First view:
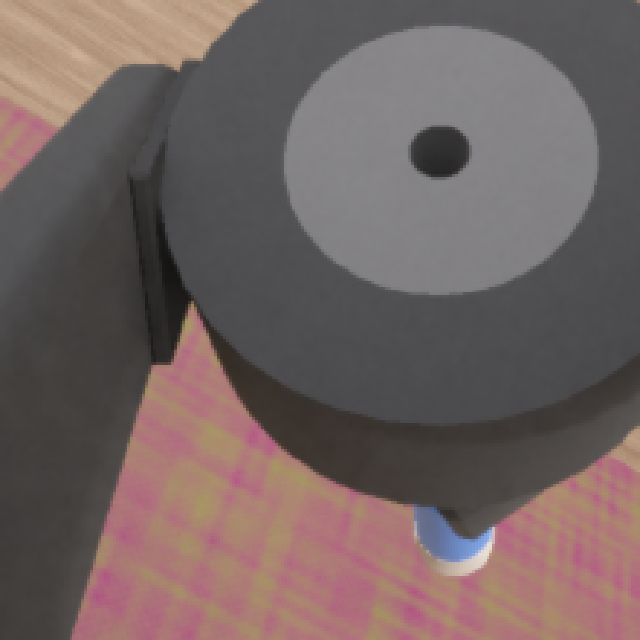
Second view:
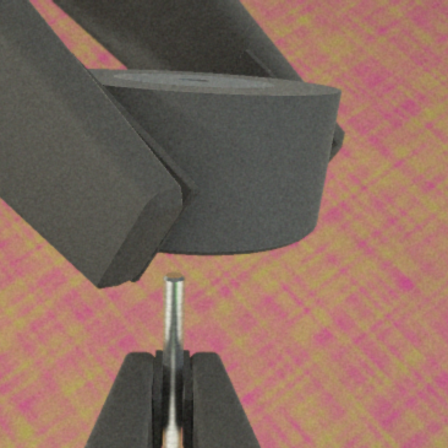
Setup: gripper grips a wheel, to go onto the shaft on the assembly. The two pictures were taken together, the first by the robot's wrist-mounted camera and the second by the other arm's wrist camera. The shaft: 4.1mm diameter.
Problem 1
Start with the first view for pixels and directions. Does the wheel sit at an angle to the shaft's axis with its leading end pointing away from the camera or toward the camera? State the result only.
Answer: toward

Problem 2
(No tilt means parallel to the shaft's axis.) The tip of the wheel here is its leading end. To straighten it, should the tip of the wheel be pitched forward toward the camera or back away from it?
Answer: The tip should be pitched back away from the camera.

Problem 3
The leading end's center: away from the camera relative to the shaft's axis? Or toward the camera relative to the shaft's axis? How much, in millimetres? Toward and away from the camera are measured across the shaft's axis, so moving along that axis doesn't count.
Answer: away, 2 mm

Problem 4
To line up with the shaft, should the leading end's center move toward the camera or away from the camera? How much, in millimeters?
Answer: toward, 2 mm

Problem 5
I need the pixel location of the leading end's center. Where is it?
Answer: (447,267)

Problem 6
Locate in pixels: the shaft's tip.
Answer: (451,336)

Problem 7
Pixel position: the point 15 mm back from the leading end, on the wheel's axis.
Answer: (442,182)

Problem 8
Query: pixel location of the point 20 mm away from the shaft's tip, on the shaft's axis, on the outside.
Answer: (450,245)

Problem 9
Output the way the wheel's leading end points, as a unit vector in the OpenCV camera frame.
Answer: [0.05, 0.56, 0.82]

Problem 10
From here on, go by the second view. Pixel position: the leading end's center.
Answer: (185,213)

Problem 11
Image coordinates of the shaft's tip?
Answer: (174,275)

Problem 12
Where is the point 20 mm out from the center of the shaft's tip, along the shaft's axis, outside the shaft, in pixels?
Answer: (175,156)

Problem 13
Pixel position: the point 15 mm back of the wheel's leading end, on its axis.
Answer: (191,114)

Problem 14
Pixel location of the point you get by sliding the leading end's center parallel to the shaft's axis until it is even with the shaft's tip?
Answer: (184,277)

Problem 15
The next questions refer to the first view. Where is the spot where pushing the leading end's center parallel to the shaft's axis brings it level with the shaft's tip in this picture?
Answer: (448,316)

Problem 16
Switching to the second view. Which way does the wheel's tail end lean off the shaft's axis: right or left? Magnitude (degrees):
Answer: right, 2°

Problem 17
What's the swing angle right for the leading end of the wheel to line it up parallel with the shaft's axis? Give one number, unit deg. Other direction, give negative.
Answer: 2
